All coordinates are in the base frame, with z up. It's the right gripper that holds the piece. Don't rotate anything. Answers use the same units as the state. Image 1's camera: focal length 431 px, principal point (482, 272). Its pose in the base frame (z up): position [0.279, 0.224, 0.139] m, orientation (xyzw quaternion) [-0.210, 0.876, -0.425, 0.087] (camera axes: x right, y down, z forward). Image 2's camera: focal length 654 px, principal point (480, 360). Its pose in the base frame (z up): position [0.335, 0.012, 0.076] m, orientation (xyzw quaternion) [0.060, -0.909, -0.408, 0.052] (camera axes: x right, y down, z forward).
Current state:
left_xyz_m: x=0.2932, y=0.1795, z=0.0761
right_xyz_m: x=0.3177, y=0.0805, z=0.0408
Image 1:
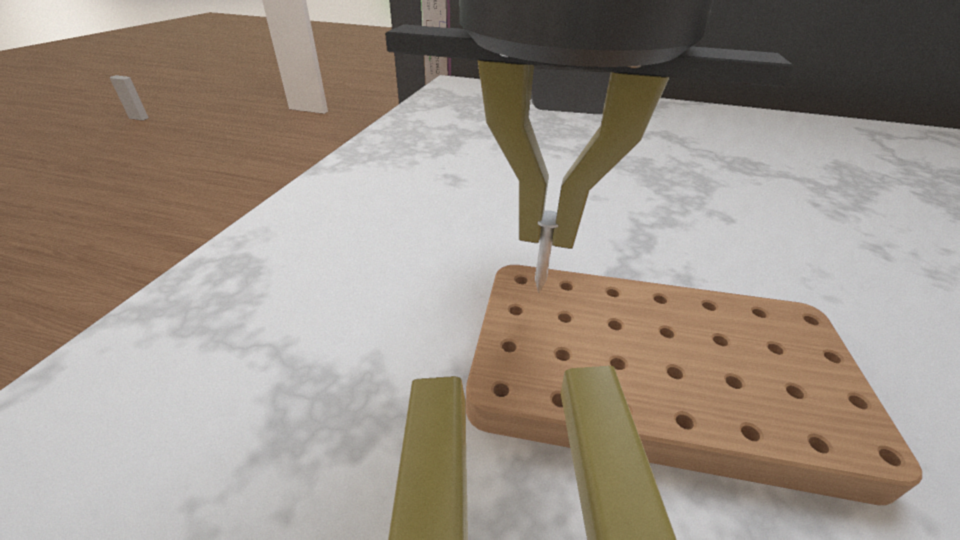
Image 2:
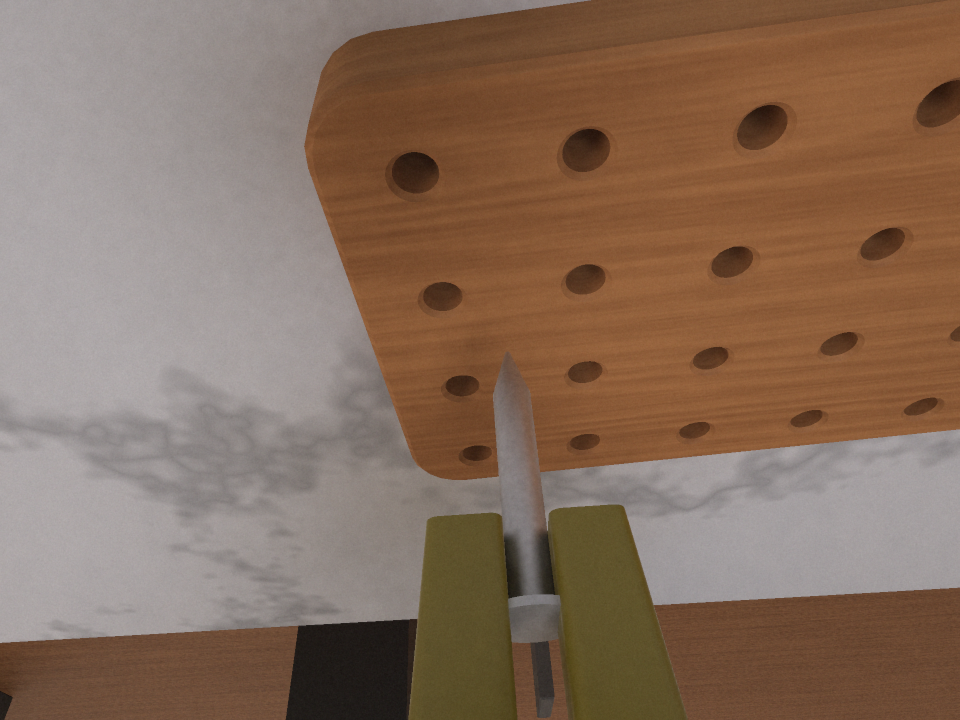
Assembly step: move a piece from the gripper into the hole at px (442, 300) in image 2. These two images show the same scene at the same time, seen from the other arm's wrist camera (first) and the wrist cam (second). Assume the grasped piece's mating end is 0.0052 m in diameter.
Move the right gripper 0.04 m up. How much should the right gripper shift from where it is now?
x=0.0000, y=0.0000, z=0.0400

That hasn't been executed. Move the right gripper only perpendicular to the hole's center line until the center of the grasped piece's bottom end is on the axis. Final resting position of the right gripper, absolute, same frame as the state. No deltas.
x=0.3268, y=0.0827, z=0.0408
